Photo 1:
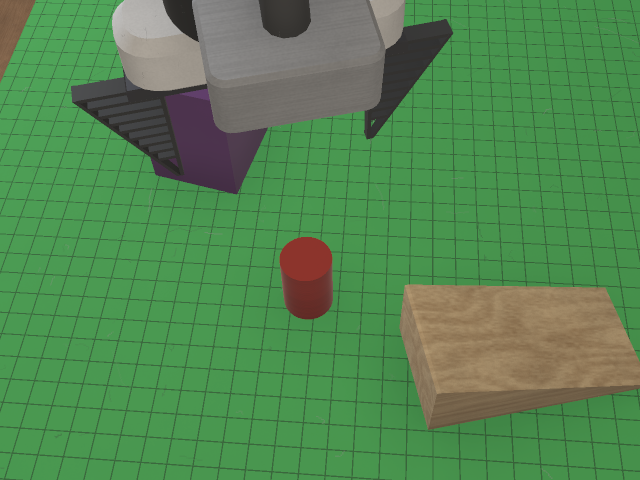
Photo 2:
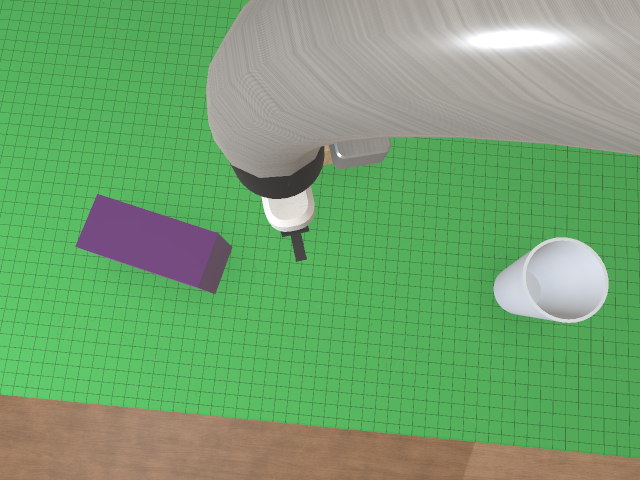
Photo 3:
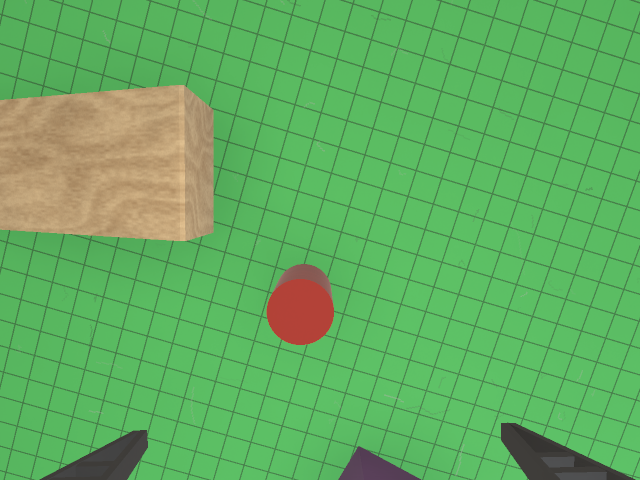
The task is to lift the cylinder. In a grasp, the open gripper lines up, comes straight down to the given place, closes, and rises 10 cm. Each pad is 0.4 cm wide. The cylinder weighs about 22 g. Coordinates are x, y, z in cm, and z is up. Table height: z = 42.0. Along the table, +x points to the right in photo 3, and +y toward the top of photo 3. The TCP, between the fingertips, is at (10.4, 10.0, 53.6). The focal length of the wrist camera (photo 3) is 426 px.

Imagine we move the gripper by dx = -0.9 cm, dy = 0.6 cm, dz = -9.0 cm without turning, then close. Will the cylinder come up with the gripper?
Yes.
